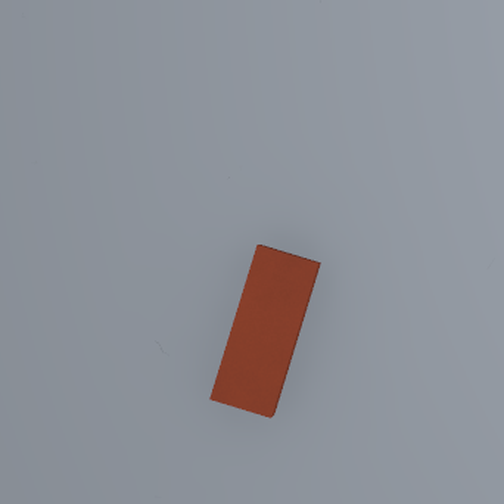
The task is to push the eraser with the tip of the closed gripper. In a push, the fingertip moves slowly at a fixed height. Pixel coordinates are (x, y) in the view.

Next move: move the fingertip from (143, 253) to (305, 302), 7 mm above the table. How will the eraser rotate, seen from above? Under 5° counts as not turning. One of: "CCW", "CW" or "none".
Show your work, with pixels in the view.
In the view, it goes mostly right.
The center of mass is at (266, 330).
The push's line passes above the center of mass.
Pushing right, above the center of mass, turns it clockwise.
Answer: CW
